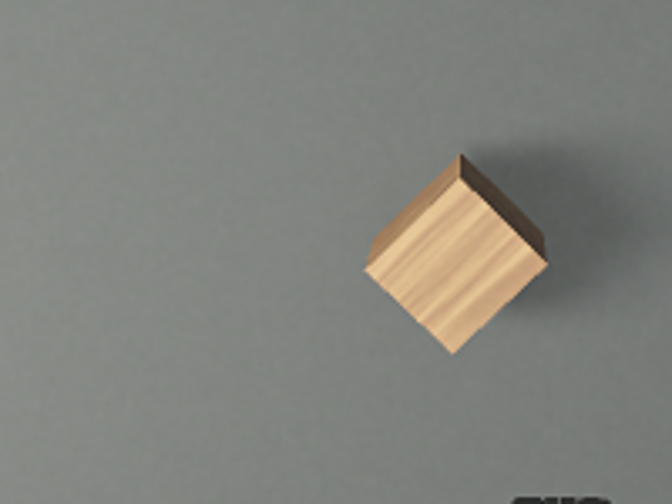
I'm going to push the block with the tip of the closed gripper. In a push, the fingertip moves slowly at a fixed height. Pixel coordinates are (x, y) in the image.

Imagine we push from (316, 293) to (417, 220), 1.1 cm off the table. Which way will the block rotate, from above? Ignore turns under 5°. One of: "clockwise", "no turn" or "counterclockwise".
clockwise
